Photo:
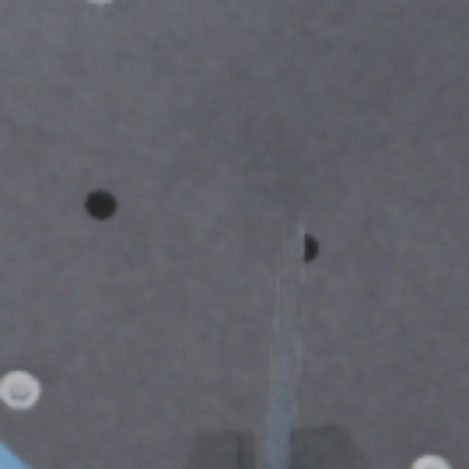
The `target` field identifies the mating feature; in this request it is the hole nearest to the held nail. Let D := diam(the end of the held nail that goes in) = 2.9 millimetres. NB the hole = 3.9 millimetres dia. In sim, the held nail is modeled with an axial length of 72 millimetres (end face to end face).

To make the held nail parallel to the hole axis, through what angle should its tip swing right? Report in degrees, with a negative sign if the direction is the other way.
-4

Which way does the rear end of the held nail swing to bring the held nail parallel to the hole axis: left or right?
right
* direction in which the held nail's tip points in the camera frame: [0.08, -0.56, 0.83]
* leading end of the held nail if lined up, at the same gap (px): (303, 253)
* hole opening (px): (303, 248)
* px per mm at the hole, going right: 8.1
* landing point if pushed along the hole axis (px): (292, 212)
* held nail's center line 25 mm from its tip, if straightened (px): (302, 312)
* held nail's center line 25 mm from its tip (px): (287, 311)
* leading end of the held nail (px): (293, 216)

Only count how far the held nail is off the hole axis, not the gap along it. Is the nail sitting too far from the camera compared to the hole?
No
